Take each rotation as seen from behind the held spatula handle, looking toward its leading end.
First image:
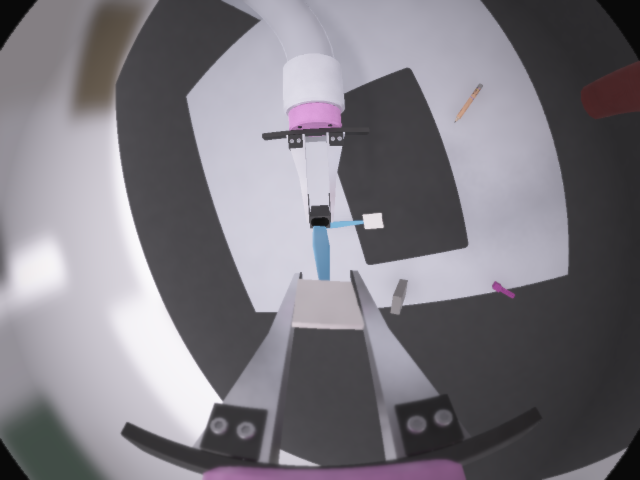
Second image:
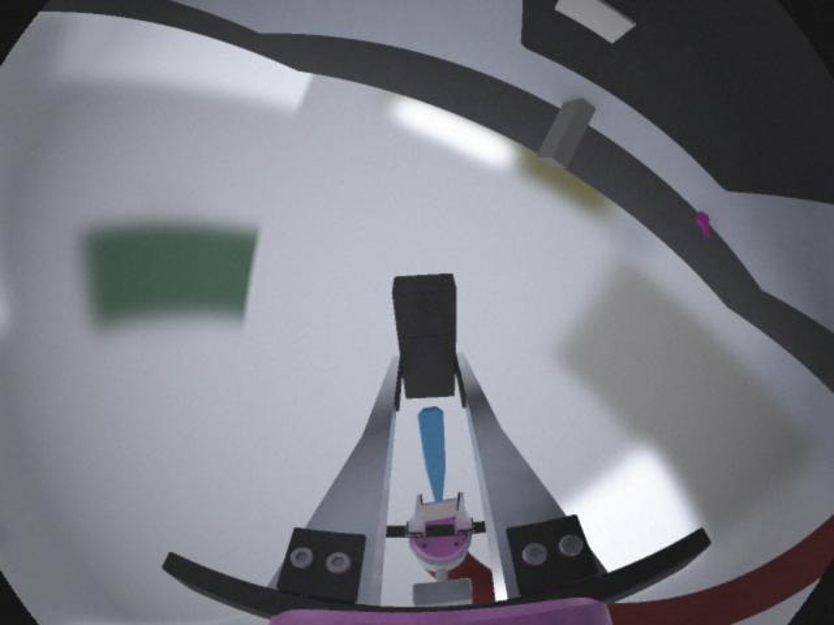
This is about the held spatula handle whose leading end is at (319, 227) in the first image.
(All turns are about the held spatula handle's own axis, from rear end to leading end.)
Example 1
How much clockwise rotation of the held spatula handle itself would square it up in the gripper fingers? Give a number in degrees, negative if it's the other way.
-7
